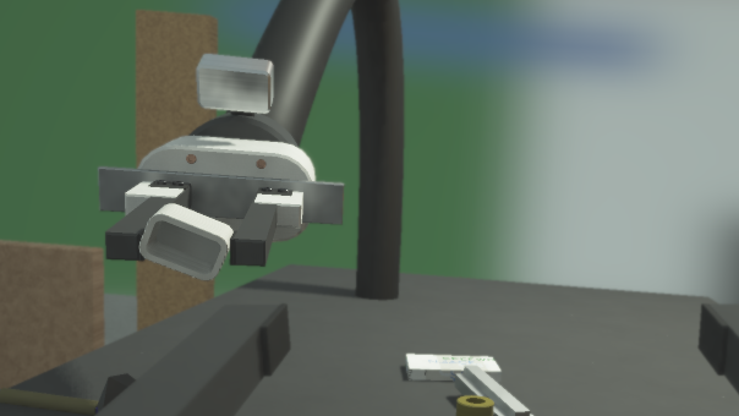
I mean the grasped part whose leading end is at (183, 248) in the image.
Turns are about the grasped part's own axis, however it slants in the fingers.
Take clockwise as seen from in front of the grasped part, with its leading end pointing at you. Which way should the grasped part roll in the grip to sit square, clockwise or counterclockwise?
Counterclockwise

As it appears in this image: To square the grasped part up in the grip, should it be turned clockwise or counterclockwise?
Counterclockwise

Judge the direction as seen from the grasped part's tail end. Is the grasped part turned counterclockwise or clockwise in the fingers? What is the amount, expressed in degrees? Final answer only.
Counterclockwise, 20°
